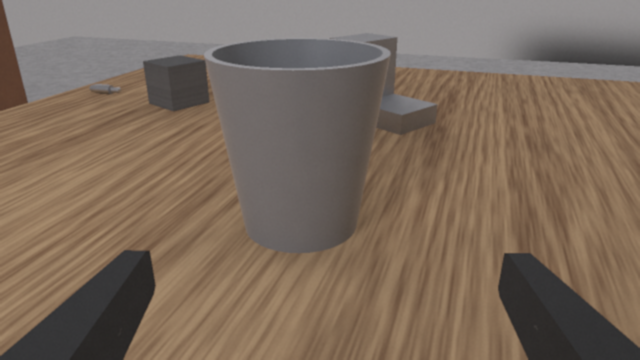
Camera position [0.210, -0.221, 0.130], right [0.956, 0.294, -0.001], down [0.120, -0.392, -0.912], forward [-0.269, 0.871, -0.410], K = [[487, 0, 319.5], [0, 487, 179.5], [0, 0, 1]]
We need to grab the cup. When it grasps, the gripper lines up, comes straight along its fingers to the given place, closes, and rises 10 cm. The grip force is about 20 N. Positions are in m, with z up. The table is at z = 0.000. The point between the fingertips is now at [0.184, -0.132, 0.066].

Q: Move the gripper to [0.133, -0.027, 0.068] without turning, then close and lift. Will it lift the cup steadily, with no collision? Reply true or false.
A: false
